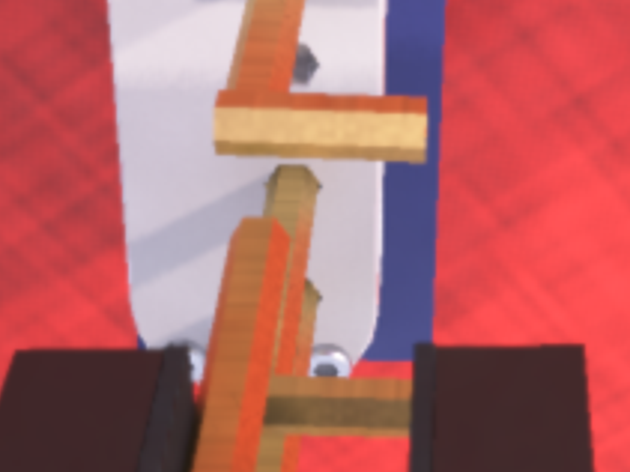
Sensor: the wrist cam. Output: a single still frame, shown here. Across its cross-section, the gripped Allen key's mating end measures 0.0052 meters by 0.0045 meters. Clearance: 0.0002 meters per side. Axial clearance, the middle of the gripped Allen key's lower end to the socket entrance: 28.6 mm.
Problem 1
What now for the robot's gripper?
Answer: Roll the gripped Allen key 3° clockwise, as seen from its tail end. Then push it straight in.
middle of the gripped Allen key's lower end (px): (260, 235)
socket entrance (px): (291, 65)
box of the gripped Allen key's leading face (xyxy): [231, 214, 289, 257]
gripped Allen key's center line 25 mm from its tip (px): (224, 439)
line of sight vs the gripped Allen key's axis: 37°
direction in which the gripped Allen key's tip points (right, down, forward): [-0.02, -0.51, 0.86]
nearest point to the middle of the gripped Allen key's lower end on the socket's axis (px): (260, 236)
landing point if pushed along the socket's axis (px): (291, 65)
